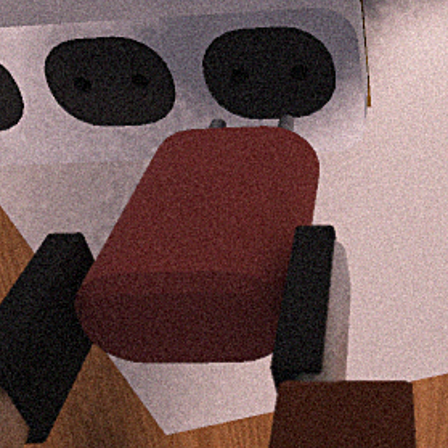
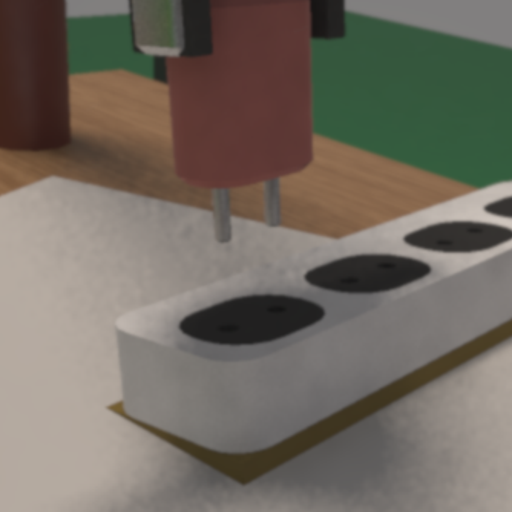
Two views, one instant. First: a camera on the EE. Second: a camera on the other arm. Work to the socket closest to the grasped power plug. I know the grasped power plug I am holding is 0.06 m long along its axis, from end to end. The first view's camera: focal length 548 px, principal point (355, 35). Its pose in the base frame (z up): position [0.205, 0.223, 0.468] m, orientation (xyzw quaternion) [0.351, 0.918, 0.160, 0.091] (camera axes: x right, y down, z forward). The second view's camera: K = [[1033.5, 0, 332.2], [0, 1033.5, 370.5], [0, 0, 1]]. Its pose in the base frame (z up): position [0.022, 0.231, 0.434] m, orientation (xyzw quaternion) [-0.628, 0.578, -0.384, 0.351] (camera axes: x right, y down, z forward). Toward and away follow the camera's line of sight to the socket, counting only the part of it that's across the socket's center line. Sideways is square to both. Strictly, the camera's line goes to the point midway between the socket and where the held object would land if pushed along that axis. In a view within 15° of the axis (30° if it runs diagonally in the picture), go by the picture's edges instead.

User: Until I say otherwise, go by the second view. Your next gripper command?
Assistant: It's lined up and straight, so slide it straight in.
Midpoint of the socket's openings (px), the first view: (269, 75)
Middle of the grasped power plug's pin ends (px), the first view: (253, 122)
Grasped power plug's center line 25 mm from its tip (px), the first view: (230, 187)
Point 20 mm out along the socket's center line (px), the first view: (256, 113)
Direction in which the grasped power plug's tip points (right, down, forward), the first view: [0.05, -0.47, 0.88]
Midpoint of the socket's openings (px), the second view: (253, 317)
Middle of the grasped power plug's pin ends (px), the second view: (248, 232)
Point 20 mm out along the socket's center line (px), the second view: (249, 247)
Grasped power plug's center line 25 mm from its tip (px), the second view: (244, 138)
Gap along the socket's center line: 24.0 mm
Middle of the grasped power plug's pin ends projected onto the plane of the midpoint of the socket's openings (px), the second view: (252, 317)
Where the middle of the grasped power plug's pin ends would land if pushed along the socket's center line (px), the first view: (269, 75)

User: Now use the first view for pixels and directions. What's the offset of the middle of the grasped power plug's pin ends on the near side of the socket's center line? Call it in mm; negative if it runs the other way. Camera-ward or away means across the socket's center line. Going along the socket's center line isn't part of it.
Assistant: 0.0

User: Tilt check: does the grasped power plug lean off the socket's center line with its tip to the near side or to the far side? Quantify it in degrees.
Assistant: 0°
